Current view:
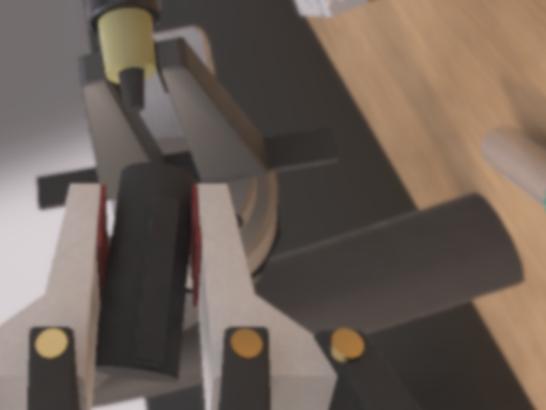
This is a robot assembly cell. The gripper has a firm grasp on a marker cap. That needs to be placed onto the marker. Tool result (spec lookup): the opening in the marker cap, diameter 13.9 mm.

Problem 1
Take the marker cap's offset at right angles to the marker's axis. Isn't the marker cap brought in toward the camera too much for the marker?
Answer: Yes
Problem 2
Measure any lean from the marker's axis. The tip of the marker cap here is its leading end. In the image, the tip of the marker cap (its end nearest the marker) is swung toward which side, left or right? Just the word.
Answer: right
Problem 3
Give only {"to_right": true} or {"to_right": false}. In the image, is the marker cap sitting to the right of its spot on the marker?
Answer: {"to_right": true}
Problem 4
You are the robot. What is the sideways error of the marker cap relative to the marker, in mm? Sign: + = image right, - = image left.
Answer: +3 mm
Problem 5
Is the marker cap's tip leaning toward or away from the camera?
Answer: It's leaning away from the camera.
